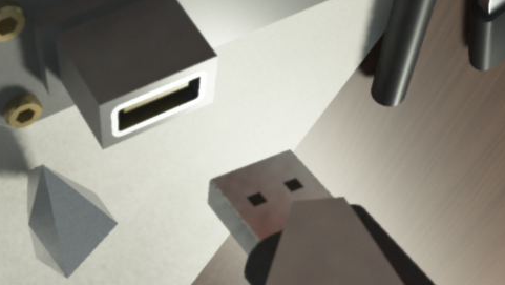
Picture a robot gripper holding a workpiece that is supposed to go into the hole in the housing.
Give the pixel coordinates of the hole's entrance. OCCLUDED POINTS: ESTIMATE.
(159, 103)
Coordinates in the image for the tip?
(248, 175)
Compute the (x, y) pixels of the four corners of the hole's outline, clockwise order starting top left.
(116, 110), (201, 74), (199, 98), (117, 133)
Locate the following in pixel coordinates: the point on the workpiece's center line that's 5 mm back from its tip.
(269, 201)
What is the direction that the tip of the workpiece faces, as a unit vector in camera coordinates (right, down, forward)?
[-0.49, -0.68, 0.55]
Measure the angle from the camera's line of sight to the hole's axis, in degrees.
58
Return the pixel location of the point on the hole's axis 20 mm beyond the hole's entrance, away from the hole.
(236, 220)
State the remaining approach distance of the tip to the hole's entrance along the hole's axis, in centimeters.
1.56 cm
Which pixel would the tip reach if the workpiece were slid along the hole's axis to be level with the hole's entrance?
(187, 87)
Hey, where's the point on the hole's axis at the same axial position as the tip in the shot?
(218, 193)
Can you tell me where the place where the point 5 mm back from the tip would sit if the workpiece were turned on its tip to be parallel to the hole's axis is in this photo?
(269, 205)
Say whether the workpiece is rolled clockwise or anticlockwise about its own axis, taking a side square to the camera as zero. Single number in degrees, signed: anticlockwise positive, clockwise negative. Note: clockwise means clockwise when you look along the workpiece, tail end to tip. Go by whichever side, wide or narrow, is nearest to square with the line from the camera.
-32
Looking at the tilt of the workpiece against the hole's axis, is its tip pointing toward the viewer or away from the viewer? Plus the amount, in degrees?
10° away
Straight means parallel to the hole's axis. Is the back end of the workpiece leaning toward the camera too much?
Yes
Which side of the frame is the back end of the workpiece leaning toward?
Right
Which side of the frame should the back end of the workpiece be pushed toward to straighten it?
Left
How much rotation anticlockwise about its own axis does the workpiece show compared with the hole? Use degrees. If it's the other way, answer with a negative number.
-6
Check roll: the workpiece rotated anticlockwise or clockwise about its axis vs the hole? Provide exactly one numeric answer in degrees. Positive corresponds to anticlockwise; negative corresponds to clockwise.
-6
